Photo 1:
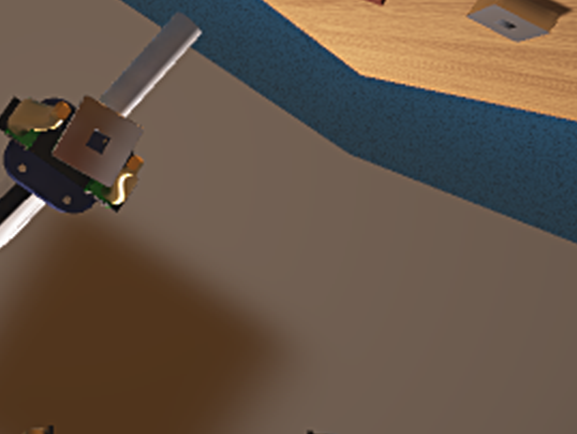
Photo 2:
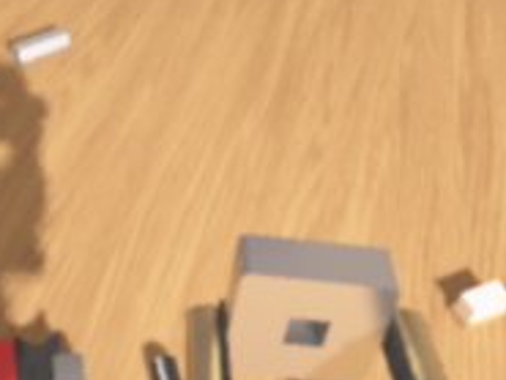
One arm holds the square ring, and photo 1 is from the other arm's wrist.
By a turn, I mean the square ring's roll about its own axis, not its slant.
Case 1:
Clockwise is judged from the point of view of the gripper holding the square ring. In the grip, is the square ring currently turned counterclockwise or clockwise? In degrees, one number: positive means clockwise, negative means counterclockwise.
6
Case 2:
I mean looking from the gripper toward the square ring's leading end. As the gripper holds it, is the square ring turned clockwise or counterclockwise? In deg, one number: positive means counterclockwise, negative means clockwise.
-6
